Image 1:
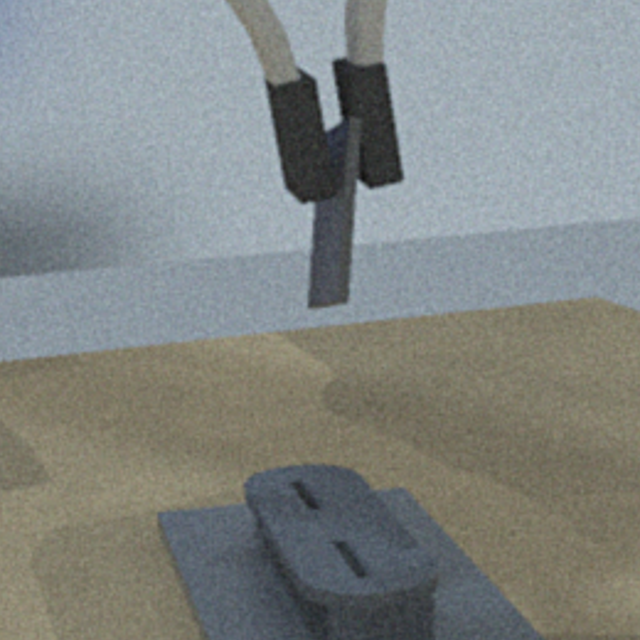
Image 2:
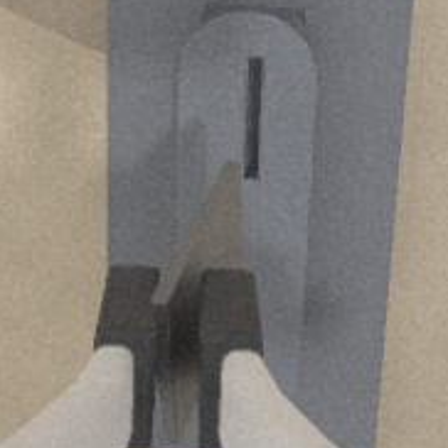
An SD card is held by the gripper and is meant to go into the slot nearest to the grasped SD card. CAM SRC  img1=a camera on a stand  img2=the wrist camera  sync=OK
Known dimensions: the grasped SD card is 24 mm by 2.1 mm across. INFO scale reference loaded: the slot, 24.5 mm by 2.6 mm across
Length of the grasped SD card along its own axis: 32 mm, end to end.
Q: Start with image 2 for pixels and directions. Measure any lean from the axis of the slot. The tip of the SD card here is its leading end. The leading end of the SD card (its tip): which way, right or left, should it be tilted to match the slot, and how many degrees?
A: Left, 6°

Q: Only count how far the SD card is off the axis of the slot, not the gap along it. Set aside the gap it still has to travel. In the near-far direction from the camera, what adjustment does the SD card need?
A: Move it farther from the camera.

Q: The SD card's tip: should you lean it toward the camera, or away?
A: away

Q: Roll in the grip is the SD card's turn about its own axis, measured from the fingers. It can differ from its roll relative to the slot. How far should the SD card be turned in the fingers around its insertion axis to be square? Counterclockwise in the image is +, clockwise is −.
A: -5°

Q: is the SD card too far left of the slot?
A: no

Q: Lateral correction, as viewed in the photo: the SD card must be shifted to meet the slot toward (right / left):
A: Left

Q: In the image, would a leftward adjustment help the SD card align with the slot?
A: Yes
